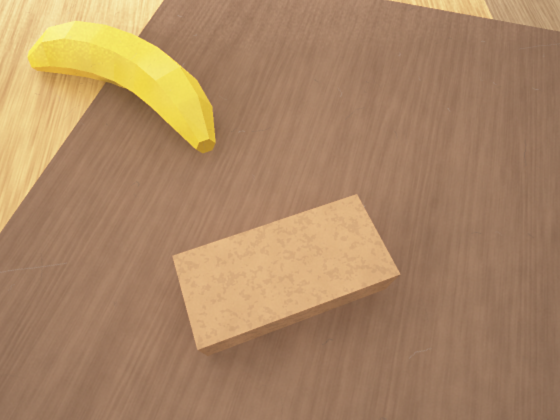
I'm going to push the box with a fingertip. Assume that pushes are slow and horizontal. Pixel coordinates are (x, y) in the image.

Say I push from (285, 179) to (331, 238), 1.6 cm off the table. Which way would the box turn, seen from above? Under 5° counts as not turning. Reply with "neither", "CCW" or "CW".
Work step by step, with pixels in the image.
In the image, it goes mostly down.
The center of mass is at (284, 273).
The push's line passes right of the center of mass.
Pushing down, right of the center of mass, turns it clockwise.
Answer: CW
